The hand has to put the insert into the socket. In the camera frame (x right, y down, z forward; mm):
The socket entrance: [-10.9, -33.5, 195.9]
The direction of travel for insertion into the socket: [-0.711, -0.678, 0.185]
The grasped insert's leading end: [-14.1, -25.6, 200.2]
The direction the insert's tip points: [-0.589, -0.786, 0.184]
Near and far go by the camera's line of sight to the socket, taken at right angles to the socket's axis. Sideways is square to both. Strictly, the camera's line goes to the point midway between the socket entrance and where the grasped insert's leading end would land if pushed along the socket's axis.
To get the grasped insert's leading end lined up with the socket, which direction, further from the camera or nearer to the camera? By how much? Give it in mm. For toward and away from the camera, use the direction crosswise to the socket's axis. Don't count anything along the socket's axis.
Nearer, 4.3 mm
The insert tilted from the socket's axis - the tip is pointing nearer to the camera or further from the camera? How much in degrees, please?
Further, 1°
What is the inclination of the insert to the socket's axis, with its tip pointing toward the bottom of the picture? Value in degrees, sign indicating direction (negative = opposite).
-9
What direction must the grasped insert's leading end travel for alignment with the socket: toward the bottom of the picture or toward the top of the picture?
Up
